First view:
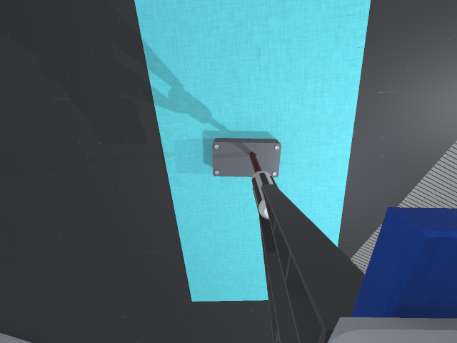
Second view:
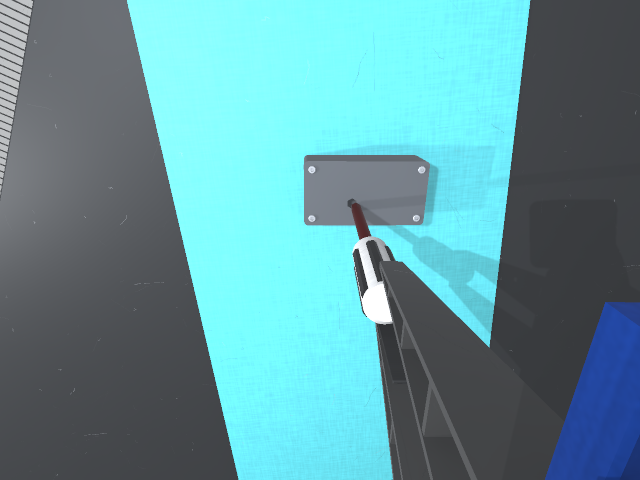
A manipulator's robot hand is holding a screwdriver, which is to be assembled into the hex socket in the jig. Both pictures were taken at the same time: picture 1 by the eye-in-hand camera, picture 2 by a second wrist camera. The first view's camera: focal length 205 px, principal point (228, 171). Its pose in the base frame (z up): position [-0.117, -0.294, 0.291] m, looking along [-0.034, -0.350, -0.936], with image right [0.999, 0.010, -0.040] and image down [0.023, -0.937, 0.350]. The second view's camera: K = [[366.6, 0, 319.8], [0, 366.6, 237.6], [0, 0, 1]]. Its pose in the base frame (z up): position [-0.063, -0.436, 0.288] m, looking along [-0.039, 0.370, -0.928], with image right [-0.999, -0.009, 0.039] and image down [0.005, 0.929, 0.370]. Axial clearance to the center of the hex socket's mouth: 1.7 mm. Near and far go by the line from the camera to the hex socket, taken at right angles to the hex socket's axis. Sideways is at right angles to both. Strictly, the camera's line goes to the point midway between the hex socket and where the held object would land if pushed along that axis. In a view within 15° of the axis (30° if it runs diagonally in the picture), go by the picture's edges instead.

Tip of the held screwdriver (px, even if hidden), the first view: (251, 154)
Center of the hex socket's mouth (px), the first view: (253, 155)
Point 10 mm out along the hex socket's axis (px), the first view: (254, 157)
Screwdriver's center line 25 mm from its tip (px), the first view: (254, 160)
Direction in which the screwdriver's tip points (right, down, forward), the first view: [0.00, -0.36, 0.93]
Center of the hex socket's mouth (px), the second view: (351, 203)
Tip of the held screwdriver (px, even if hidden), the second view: (355, 207)
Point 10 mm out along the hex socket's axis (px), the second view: (353, 207)
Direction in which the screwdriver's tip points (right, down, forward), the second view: [0.00, -0.36, 0.93]
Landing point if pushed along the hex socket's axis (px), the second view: (355, 206)
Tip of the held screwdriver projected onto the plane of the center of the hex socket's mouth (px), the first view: (251, 153)
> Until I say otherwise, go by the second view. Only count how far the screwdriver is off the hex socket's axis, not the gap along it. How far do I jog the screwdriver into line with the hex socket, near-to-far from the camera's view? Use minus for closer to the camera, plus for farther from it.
-3 mm
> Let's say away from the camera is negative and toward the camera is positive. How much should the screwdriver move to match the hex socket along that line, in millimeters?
+3 mm
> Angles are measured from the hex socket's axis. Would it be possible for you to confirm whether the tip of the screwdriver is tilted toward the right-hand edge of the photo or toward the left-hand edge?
It is tilted toward the right-hand edge.
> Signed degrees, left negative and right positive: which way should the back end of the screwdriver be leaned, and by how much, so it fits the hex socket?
+2°
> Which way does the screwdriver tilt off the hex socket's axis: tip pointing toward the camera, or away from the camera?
Away
